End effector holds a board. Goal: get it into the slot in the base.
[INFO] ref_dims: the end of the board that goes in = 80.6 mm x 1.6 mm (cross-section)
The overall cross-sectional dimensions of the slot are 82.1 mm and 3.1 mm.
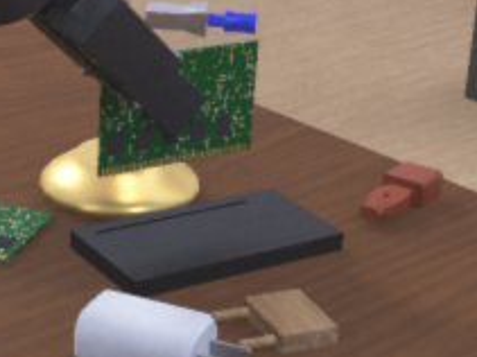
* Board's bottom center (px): (175, 162)
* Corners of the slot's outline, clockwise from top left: (94, 230), (243, 199), (247, 201), (97, 233)
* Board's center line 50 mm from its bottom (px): (182, 58)
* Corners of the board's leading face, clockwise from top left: (100, 175), (244, 149), (246, 150), (102, 177)
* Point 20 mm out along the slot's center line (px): (175, 175)
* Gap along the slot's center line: 26.4 mm
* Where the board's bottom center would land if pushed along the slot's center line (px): (173, 215)
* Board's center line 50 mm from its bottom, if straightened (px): (181, 58)

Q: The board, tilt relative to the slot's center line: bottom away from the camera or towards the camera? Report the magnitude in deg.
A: 0°

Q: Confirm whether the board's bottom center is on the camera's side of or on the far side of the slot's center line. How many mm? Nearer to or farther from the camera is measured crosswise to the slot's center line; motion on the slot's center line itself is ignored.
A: Can't tell exactly from this view: probably between 6.0 mm to the camera's side and 5.0 mm to the far side. A closer look or another angle would help.
